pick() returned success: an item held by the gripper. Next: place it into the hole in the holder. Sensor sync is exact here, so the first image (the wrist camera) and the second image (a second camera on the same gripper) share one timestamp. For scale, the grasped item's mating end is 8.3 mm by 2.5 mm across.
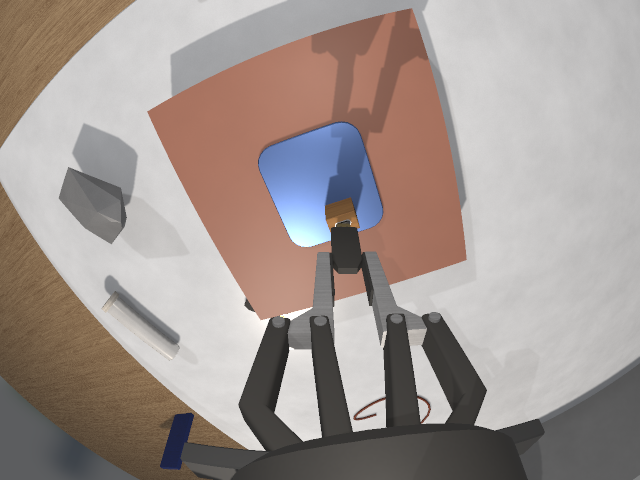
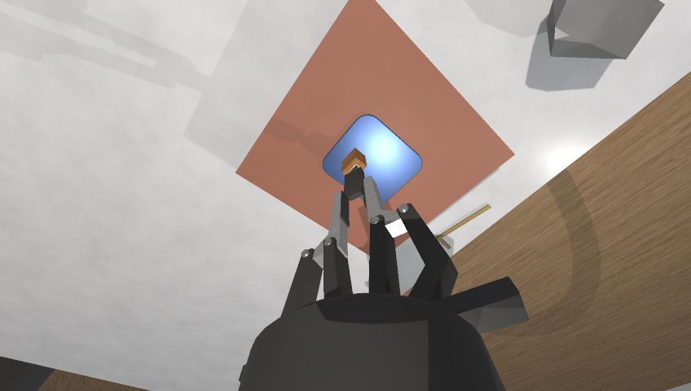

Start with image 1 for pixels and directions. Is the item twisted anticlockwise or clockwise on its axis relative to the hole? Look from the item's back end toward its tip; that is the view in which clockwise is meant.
clockwise
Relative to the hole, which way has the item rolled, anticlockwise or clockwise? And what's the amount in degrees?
19° clockwise
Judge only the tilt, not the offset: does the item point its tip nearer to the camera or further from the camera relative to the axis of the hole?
nearer
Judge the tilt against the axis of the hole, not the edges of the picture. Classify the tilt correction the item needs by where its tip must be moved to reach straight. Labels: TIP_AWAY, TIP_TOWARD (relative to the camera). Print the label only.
TIP_AWAY
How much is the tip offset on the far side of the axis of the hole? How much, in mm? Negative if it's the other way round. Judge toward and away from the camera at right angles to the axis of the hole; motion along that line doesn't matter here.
0.0
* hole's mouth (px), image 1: (343, 224)
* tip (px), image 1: (343, 225)
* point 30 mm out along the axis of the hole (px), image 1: (347, 250)
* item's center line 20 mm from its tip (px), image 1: (345, 243)
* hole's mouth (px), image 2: (354, 169)
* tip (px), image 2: (354, 170)
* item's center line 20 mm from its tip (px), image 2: (354, 180)
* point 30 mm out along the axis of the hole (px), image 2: (355, 188)
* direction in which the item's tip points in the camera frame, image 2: [0.01, -0.48, 0.88]
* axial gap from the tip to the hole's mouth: 1.4 mm
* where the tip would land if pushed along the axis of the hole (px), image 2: (353, 169)
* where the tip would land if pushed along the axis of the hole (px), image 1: (343, 224)
